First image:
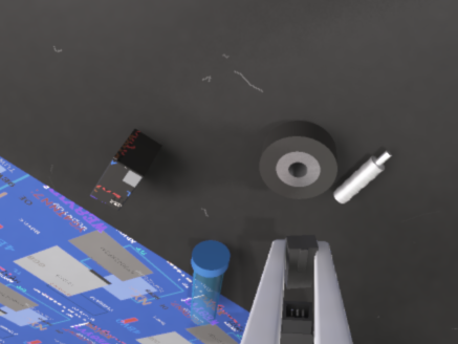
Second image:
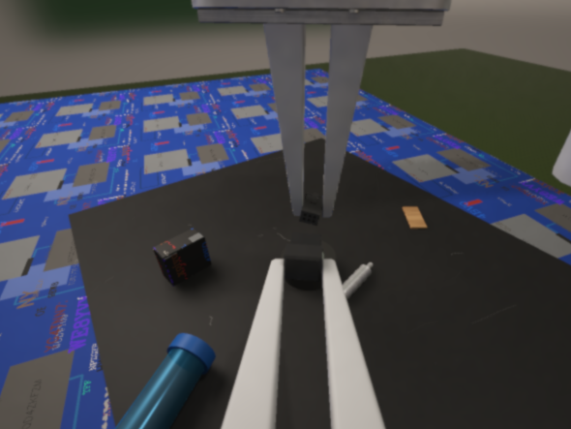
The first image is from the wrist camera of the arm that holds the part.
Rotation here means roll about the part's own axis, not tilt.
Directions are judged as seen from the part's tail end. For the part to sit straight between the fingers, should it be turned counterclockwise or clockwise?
Clockwise
